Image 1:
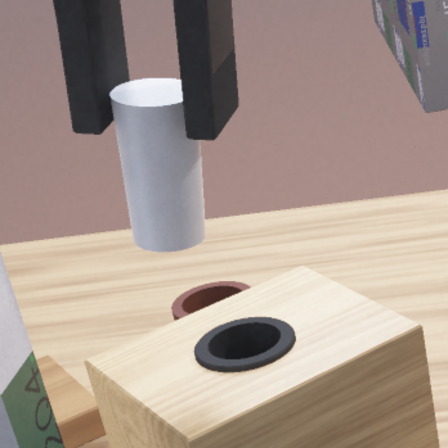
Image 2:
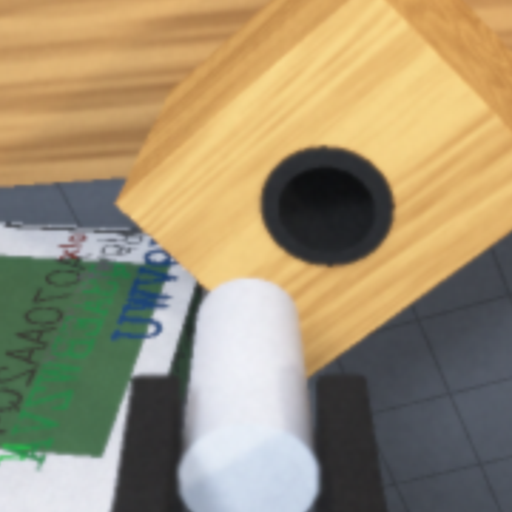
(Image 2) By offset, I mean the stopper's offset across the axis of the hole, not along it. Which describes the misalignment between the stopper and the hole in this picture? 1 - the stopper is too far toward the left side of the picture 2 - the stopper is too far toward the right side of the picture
1
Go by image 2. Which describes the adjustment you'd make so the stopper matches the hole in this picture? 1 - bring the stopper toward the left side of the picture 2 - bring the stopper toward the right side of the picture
2
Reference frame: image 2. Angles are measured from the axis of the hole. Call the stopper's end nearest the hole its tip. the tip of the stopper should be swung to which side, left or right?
right
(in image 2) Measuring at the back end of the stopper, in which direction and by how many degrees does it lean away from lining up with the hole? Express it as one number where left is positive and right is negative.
-7°
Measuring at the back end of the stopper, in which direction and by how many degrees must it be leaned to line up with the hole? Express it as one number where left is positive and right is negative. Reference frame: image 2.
+7°
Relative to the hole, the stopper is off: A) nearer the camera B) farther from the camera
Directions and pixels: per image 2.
B
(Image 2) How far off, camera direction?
5 mm too far from the camera.
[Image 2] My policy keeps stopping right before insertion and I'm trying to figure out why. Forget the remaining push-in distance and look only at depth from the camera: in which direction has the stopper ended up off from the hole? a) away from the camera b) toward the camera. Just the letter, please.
a
